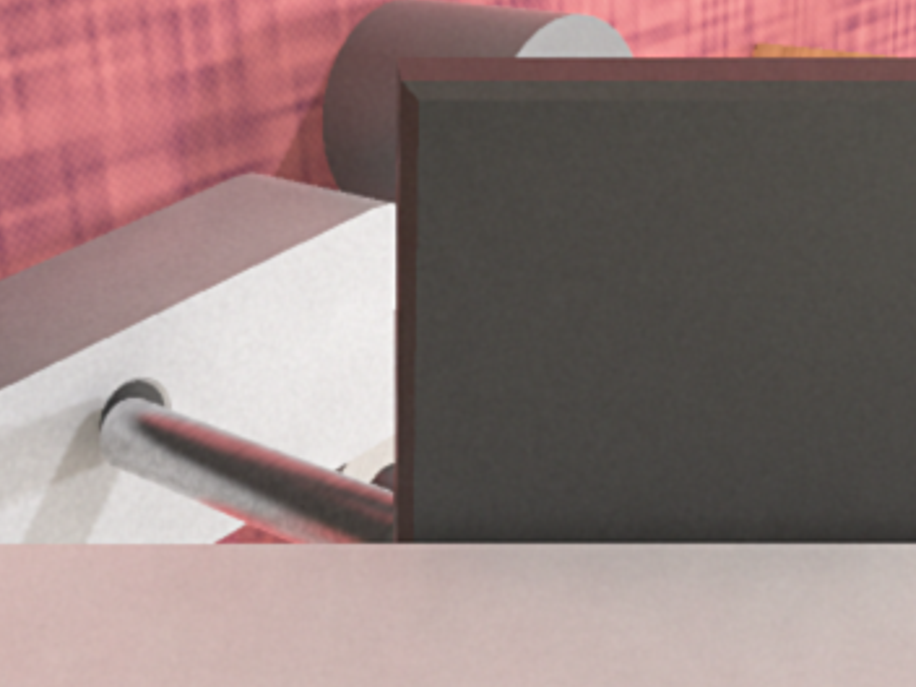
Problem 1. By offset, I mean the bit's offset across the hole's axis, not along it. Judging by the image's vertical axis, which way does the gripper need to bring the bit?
Up

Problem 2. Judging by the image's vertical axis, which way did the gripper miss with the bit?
Down

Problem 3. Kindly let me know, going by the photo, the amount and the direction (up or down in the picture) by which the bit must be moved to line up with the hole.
Up, 1.7 mm

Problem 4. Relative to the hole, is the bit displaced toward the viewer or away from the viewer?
Toward the viewer

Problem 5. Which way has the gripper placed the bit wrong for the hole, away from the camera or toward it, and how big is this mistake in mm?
Toward the camera, 2.8 mm.

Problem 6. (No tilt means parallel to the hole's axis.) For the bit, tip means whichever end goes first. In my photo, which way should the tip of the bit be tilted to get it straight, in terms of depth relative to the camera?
Away from the camera
